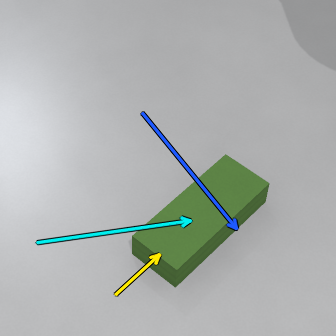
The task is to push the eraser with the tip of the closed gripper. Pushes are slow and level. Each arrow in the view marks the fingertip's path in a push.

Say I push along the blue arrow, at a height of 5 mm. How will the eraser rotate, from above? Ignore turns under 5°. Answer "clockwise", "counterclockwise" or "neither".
clockwise
